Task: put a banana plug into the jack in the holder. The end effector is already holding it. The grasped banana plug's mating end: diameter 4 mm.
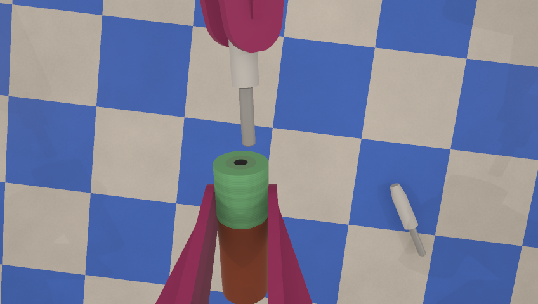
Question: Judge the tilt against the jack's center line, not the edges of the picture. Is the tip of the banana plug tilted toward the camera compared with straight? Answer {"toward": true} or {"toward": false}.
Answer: {"toward": true}
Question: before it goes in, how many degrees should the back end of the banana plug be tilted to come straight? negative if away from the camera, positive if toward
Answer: +3°
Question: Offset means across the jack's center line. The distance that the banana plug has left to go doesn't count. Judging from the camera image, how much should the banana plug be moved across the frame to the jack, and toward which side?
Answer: 2.6 mm toward the left
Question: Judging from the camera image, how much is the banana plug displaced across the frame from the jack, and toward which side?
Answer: 2.6 mm toward the right
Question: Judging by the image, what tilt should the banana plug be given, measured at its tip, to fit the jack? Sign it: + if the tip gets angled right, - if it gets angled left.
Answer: -2°
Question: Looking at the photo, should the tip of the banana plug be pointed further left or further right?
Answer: It should be pointed further left.
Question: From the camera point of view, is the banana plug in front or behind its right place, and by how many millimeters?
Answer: In front, 1.5 mm
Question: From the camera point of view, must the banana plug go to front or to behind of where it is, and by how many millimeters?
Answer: To behind, 1.5 mm
